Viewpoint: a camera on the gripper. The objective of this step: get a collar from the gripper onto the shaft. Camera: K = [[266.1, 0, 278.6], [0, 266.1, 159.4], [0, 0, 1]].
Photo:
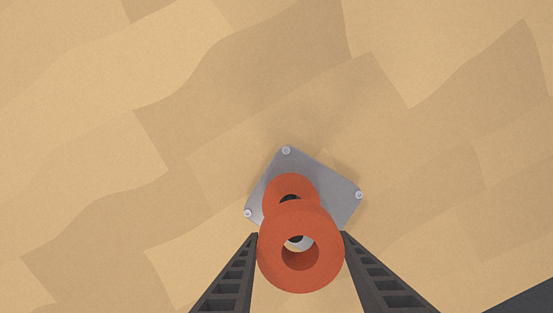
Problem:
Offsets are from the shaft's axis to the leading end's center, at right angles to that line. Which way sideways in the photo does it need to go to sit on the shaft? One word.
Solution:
left
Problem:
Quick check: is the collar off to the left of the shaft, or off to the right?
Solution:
It's off to the right.
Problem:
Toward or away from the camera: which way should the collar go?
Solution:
Toward the camera
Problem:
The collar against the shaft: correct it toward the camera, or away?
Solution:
toward the camera
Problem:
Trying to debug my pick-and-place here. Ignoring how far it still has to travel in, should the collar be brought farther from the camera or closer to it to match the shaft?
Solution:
Closer
